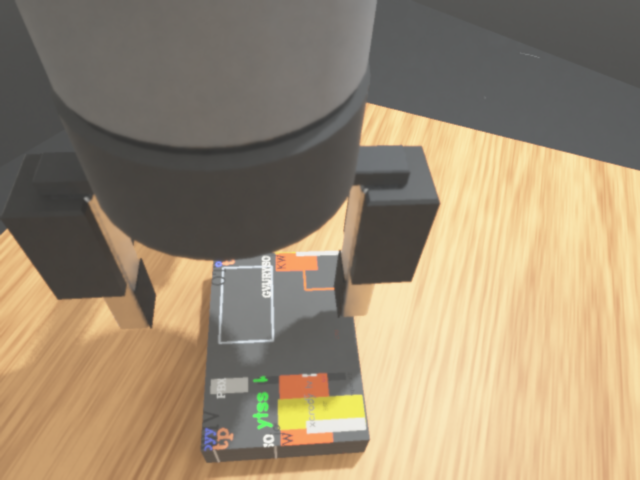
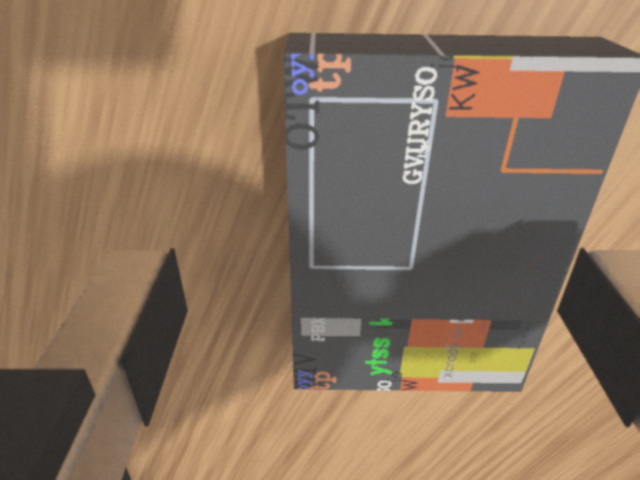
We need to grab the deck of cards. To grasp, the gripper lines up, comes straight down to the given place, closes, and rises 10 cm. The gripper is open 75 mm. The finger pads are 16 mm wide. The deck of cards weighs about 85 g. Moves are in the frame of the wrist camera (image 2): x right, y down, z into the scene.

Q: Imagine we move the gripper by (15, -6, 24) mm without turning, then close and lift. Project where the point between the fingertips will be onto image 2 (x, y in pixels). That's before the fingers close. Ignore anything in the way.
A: (422, 246)

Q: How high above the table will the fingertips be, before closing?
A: 10 mm

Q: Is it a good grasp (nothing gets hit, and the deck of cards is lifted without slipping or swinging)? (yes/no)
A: yes

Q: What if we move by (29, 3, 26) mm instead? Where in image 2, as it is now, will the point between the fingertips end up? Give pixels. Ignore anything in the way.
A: (480, 281)
